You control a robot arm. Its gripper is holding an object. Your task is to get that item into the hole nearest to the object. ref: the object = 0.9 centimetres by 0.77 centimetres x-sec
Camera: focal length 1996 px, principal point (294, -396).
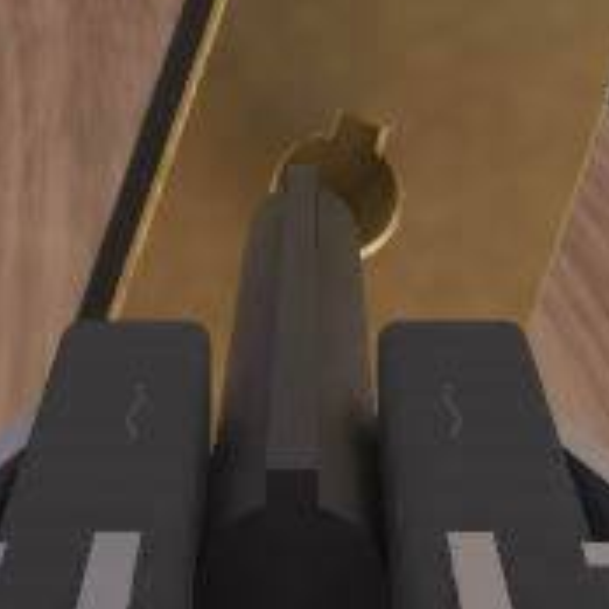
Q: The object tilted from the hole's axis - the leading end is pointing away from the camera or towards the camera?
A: away
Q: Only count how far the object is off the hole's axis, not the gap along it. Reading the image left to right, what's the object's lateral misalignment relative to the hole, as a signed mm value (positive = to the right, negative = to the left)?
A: -2.5 mm
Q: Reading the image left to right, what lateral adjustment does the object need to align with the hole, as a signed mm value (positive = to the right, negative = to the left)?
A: +2.5 mm
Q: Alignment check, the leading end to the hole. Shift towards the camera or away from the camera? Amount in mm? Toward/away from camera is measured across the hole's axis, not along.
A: 0.3 mm towards
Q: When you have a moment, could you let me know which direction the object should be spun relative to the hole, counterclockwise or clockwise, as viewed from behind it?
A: Clockwise
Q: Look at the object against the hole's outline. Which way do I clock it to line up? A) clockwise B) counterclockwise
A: A
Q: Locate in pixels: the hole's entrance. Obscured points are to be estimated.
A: (336, 196)
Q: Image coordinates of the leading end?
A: (302, 241)
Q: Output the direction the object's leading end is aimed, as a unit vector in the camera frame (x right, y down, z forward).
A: [0.01, 0.08, 1.00]
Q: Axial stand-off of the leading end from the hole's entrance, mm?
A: 8.9 mm
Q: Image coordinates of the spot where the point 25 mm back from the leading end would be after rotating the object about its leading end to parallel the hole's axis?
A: (304, 385)
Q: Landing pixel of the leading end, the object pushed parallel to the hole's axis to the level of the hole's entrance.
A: (302, 202)
